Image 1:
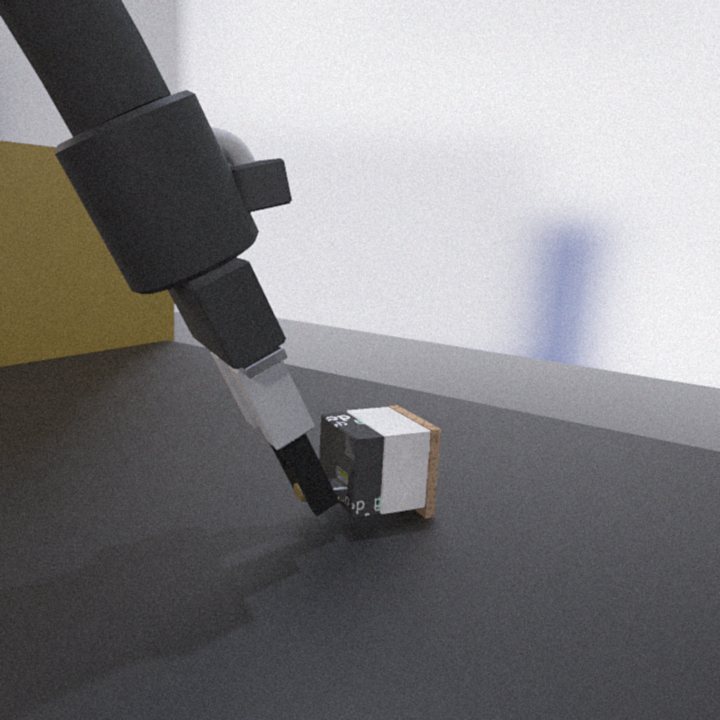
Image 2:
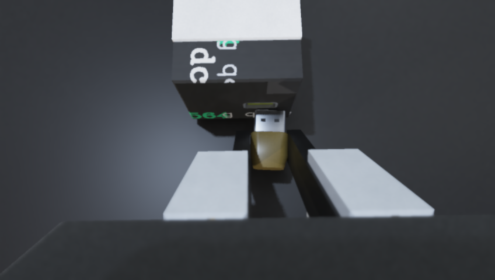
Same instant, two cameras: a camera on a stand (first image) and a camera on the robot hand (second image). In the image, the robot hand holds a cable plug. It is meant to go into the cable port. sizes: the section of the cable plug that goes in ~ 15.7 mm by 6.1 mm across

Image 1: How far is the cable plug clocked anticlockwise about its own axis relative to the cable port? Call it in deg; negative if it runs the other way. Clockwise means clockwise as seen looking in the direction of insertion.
0
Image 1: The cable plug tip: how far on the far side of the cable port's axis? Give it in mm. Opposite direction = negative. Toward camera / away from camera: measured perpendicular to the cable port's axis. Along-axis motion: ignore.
-2.3
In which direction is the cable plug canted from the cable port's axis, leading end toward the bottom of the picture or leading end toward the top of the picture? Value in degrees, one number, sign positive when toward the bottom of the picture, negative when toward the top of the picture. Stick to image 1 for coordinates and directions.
1
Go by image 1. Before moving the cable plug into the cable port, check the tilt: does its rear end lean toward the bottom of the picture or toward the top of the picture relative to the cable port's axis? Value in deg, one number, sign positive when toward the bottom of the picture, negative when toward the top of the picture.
-1
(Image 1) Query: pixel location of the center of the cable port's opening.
(342, 475)
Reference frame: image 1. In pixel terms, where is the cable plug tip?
(342, 487)
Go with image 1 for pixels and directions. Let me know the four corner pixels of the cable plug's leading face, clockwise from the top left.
(338, 477), (347, 487), (347, 496), (337, 486)
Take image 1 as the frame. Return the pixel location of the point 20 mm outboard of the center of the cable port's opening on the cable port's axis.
(312, 479)
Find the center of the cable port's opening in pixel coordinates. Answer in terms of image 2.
(260, 105)
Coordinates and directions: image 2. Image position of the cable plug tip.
(269, 111)
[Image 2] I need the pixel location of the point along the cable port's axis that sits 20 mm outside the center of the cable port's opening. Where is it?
(261, 144)
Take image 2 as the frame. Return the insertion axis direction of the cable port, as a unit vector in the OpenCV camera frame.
[-0.01, -0.97, 0.25]
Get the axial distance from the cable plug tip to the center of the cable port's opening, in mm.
1.6
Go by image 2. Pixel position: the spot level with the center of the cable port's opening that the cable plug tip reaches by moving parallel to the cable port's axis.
(269, 108)
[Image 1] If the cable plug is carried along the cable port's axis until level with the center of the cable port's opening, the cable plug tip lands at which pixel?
(345, 486)
